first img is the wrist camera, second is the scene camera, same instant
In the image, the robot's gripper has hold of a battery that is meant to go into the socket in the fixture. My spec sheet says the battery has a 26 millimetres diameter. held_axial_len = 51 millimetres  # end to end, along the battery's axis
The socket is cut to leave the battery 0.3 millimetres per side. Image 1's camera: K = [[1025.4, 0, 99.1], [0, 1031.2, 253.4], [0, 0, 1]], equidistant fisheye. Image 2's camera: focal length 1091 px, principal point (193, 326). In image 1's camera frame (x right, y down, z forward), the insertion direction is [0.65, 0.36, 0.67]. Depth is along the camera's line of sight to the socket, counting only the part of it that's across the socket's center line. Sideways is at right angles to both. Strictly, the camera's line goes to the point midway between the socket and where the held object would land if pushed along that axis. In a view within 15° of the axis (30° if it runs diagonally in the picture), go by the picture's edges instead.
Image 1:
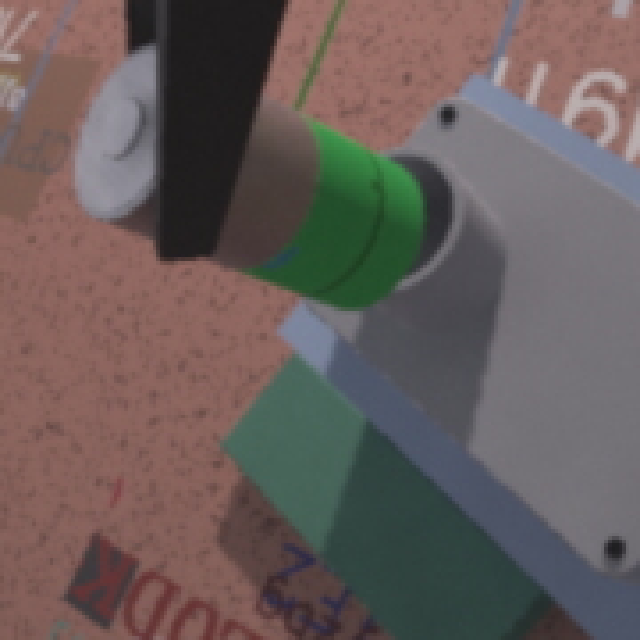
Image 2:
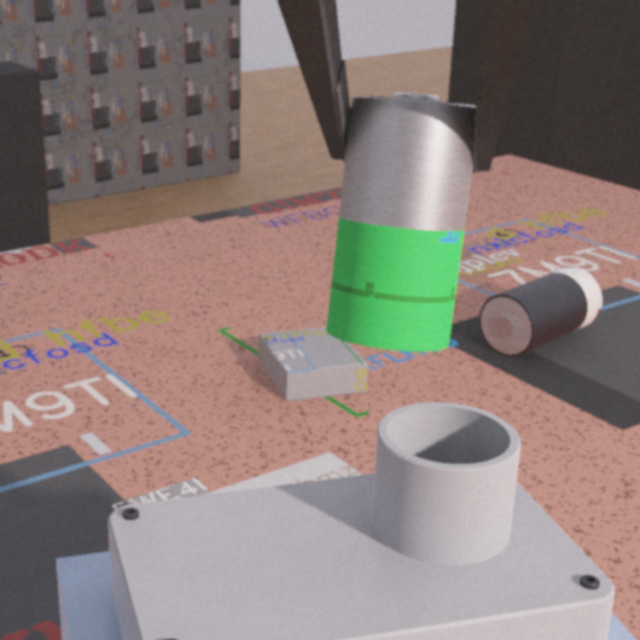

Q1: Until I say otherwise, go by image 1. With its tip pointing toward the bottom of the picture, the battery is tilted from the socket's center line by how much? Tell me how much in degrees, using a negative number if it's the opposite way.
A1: -11

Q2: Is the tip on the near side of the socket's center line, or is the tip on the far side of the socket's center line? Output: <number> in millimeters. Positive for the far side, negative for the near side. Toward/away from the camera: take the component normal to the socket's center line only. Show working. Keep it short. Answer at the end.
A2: Image 1: tip at (363, 235), socket at (390, 218)
Image 2: tip at (386, 338), socket at (448, 433)
Let g be the gap along the axis, d the offset away from image 1's camera, and s the offset downward in image 1
s ≈ 5.5 mm
In image 1 it looks 1.5 mm out along the axis: 0.58 g + 0.81 d - 0.02 s = 1.5
In image 2 it looks 18.7 mm out along the axis: 0.88 g + 0.19 d + 0.43 s = 18.7
Solving: g = 21.4 mm, d = -13.4 mm
Answer: -13.4

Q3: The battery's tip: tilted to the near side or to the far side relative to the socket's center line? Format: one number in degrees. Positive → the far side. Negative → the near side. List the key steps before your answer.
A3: Tip at (363, 235)
50 mm back along its center line: (126, 129)
If it were straight, that would be at (187, 92)
The difference has a component of 31.5 px to the far side
At about 4.85 px/mm, that's 31.5 / 4.85 = 6.5 mm
Its tail end leans asin(6.5 / 50) = 7° that way, so its tip points to the near side
Answer: -7
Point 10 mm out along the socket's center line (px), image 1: (366, 196)
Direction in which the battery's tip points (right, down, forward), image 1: [0.80, 0.28, 0.52]
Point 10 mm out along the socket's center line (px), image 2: (451, 392)
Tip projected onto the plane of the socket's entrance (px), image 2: (380, 427)
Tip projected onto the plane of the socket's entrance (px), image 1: (416, 279)
